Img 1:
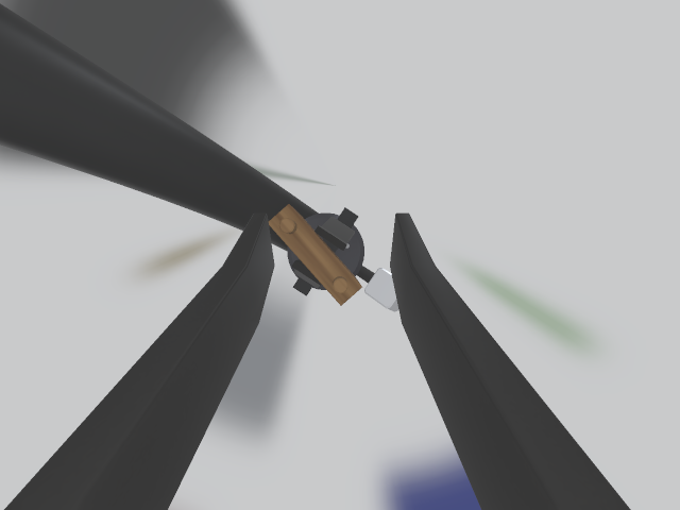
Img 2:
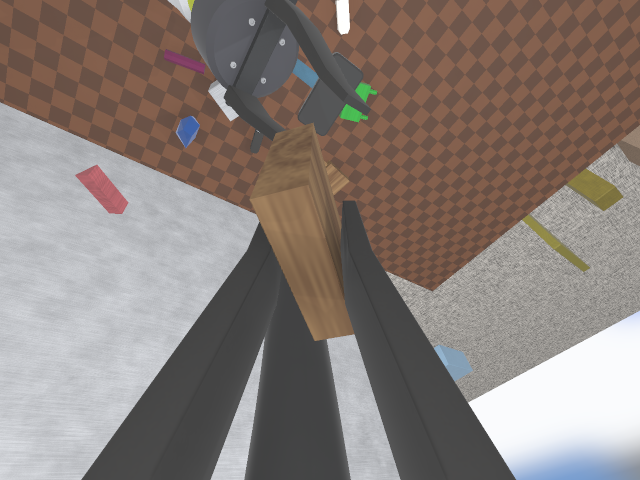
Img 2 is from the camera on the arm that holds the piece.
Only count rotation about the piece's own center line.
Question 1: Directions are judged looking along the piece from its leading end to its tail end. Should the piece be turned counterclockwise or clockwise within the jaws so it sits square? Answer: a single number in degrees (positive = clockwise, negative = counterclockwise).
-15
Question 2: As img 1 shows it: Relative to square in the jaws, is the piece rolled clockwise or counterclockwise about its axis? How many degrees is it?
clockwise, 15 degrees
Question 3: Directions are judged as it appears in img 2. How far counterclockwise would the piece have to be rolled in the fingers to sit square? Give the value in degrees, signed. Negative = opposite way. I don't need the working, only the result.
-15
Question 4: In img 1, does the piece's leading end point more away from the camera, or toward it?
toward
